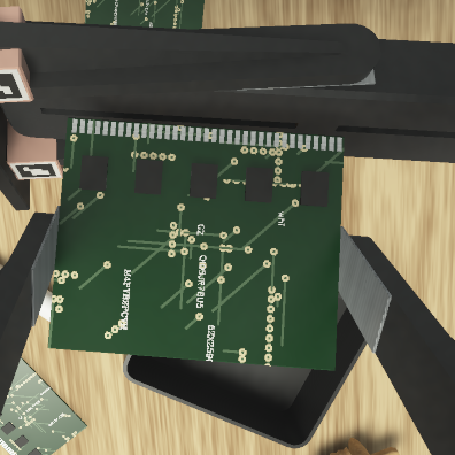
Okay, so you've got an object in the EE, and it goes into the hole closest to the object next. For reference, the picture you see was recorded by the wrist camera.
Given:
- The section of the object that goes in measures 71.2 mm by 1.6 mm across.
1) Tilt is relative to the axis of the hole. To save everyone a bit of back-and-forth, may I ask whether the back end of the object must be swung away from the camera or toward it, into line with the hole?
Toward
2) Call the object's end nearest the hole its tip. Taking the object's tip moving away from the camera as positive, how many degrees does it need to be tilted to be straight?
7°
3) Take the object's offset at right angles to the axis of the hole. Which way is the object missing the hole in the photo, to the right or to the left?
It's missing it to the right.
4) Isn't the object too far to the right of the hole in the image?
Yes
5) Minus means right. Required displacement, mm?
10.2 mm
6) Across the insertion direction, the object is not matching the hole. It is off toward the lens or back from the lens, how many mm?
Toward the lens, 14.2 mm.
